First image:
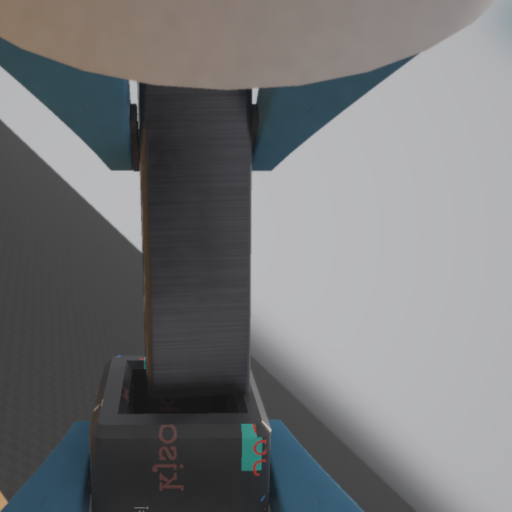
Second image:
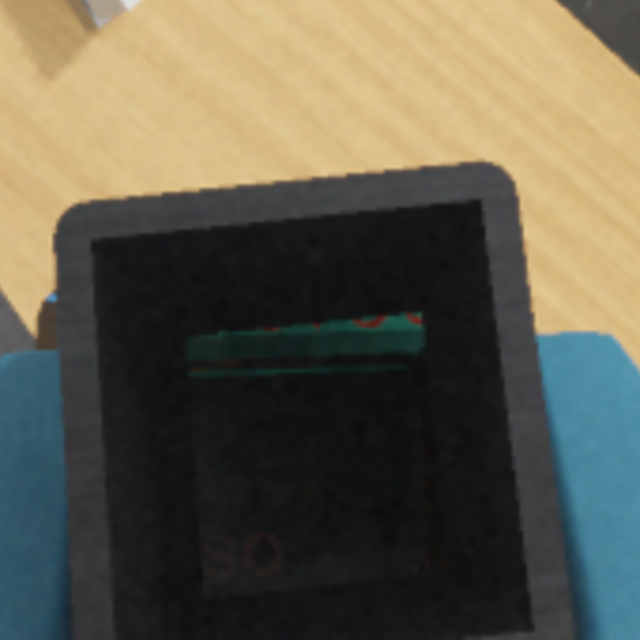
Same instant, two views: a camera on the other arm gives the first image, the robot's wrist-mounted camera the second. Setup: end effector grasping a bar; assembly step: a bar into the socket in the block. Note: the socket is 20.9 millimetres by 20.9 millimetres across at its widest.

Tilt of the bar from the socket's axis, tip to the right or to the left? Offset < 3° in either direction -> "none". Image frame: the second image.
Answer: none

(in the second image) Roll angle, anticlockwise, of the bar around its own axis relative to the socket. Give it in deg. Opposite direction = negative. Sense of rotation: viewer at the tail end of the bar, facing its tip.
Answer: 3.6

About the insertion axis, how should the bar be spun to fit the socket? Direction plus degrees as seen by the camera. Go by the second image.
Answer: CW 3.6°

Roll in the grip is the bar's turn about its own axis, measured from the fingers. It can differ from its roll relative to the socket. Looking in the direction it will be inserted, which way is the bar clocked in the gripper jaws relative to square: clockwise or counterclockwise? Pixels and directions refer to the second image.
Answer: Counterclockwise

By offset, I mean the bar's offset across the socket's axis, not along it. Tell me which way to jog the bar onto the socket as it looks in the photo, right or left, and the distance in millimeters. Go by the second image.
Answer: Left, 3 millimeters

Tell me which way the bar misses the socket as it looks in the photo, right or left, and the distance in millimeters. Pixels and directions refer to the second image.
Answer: Right, 3 millimeters

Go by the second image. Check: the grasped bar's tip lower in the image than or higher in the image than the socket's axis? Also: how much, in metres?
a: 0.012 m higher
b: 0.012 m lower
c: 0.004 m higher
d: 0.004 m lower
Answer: c

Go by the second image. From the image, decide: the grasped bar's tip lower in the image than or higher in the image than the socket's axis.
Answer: higher
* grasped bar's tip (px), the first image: [194, 374]
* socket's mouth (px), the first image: [181, 384]
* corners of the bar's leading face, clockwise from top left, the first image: [145, 357], [233, 352], [251, 393], [148, 399]
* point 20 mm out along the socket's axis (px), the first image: [181, 289]
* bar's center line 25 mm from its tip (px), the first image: [192, 257]
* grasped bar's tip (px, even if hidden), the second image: [315, 452]
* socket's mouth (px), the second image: [275, 517]
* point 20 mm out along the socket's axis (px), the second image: [274, 520]
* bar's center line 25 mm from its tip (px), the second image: [312, 446]
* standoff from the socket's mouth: 0.000 m
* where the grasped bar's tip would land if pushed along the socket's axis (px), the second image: [315, 452]
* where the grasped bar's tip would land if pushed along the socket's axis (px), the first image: [194, 375]
